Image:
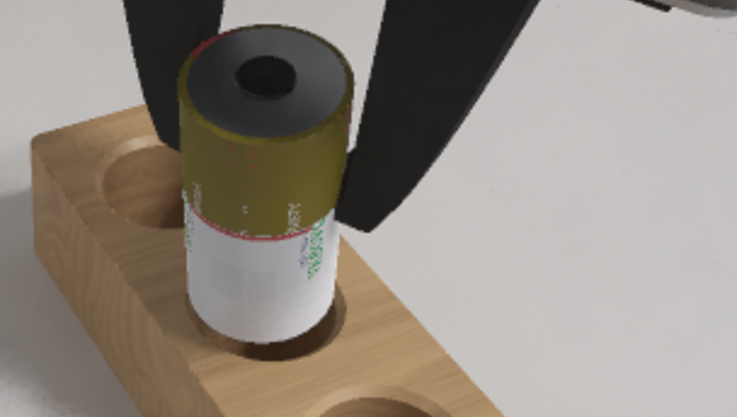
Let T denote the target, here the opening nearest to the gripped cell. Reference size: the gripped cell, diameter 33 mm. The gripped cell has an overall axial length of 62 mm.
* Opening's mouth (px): [265, 302]
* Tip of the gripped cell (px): [260, 285]
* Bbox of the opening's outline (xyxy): [194, 253, 337, 355]
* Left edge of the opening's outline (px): [194, 292]
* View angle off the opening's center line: 45 deg
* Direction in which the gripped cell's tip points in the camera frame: [0.06, 0.58, 0.81]
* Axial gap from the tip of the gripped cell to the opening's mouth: 8.8 mm
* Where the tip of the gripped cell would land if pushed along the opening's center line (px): [256, 312]
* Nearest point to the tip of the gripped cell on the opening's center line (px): [269, 275]
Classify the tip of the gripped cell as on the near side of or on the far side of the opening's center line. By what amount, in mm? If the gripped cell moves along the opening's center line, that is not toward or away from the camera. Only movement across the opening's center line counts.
3.6 mm to the near side
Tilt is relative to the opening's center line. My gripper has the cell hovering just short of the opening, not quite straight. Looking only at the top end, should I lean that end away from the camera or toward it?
Away from the camera.
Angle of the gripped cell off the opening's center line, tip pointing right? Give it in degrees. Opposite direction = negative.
4
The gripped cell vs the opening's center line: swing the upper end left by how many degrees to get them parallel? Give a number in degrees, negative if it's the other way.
-4
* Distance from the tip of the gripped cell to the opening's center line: 4.0 mm
